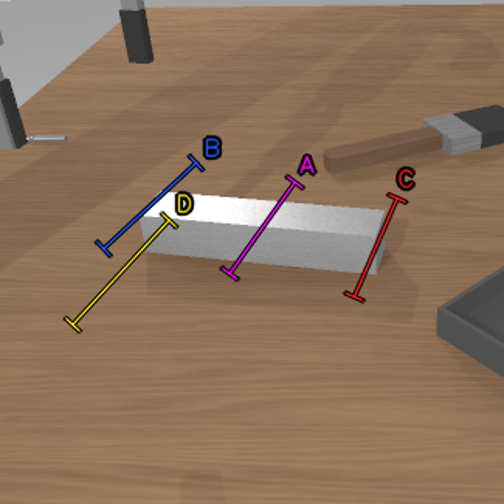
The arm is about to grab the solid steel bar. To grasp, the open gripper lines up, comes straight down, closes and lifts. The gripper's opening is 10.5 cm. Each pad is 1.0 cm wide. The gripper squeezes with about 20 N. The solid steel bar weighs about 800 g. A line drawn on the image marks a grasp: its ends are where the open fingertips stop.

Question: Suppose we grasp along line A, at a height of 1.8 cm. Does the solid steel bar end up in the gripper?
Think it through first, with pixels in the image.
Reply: Open fingertips: (229, 273) and (294, 182)
Way in: clear.
The fingers overlap it by 0.8 cm from their tips.
Width at the pads: 2.9 cm
Once gripped, the pads press on it head-on.
Weight: about 800 g
Center of mass: (264, 231), 0.1 cm horizontally from the middle of where it's gripped
The pads can hold that.
Answer: Yes.
